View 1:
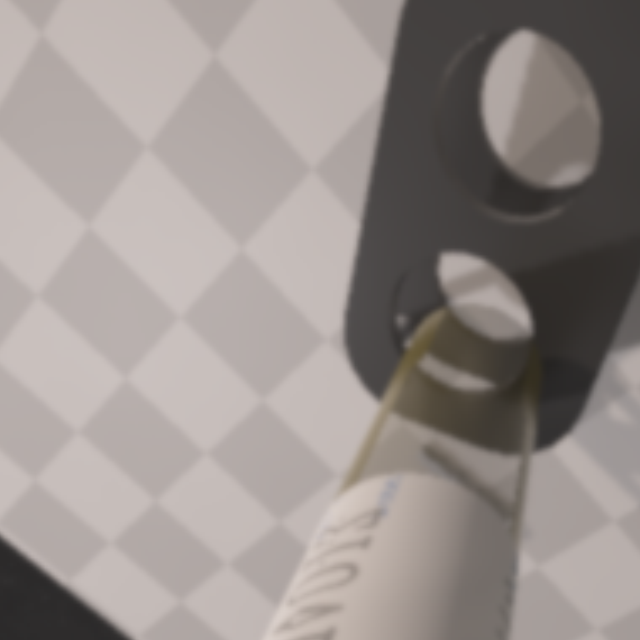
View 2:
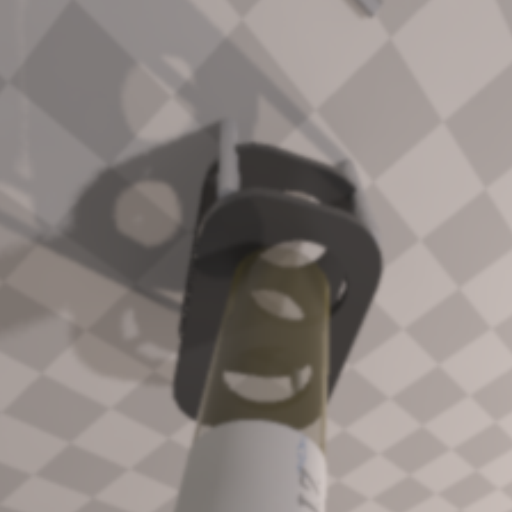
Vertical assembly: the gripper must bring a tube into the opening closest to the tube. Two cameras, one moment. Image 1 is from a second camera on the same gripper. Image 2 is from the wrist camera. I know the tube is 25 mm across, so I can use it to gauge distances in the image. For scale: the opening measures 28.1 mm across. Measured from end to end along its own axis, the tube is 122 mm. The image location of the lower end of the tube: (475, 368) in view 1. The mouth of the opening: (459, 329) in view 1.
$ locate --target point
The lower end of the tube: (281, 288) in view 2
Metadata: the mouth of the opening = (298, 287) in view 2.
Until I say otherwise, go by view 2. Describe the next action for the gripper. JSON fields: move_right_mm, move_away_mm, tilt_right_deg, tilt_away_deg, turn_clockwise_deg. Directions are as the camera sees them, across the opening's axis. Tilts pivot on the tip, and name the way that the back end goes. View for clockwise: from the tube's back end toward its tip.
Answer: {"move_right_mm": 4.6, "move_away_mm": 4.7, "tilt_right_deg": 8, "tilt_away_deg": 1, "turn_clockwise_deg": 0}
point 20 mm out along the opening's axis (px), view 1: (428, 368)
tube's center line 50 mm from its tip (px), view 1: (433, 512)
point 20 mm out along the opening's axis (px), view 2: (305, 330)
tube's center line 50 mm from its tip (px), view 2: (263, 424)
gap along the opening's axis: 7.2 mm
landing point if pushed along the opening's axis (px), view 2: (280, 274)
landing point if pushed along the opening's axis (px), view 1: (484, 354)
